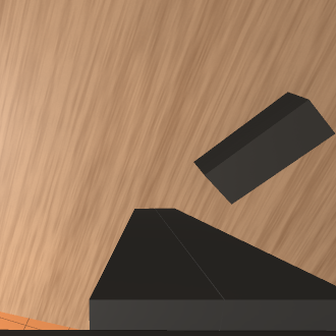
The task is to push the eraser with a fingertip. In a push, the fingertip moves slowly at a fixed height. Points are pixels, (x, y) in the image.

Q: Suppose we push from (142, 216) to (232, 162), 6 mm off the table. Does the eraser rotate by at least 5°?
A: No.
